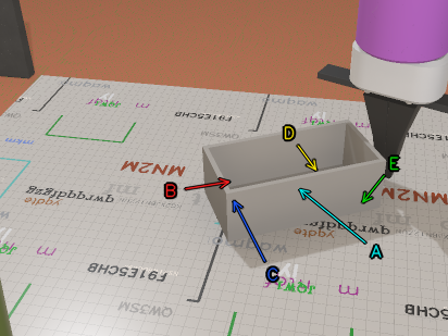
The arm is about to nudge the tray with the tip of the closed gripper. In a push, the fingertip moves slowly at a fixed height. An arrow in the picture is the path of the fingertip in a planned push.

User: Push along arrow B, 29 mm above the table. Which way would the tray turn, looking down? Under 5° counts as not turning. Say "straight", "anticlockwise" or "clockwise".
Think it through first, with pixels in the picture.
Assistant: The push goes from (185, 188) to (228, 181).
In the picture, it goes mostly right.
The center of mass is at (291, 182). Projected to the push's height, it's at (291, 171).
The push's line passes through the center of mass.
Pushing right, through the center of mass, slides it with almost no turn.
Answer: straight
